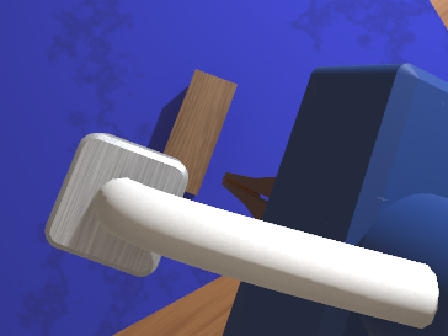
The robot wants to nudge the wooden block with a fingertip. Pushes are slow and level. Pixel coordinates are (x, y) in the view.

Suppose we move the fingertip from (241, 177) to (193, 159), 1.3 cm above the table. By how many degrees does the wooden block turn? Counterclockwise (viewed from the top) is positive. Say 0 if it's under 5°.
-16

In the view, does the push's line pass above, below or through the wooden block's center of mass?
Below it

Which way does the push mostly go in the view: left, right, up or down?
left
